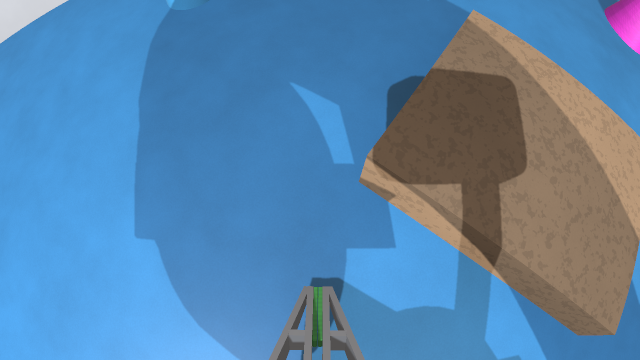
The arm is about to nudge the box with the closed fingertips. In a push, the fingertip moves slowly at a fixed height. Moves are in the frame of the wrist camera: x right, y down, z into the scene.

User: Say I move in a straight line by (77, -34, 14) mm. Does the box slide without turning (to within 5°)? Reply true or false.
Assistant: true

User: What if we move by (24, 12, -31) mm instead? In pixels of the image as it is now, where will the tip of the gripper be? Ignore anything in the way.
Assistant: (384, 348)

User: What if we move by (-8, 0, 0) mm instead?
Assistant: (299, 290)
